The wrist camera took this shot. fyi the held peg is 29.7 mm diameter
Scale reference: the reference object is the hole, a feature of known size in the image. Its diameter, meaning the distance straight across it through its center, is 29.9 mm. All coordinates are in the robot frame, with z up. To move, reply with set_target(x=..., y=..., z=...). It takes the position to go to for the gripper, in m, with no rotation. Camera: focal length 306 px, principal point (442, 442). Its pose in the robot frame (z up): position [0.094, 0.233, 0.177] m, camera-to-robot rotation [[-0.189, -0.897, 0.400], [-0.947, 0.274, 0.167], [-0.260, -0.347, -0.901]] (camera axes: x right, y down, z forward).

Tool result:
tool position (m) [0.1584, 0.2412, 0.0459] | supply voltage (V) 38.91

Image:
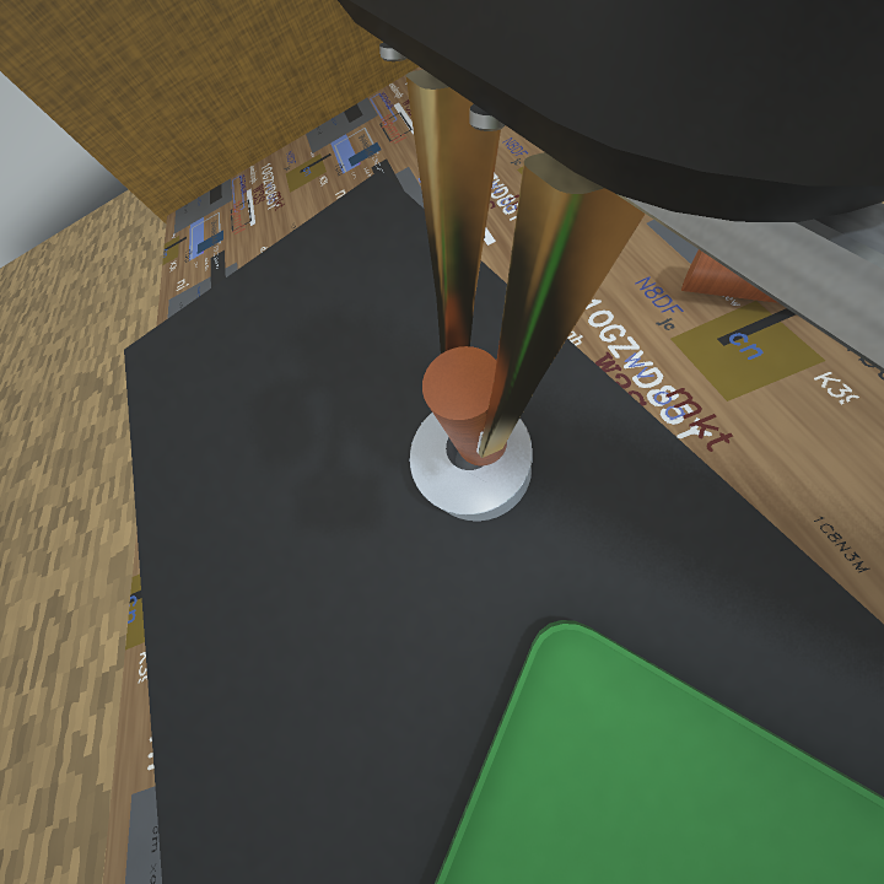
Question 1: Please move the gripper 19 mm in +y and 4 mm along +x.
set_target(x=0.1624, y=0.2602, z=0.0459)
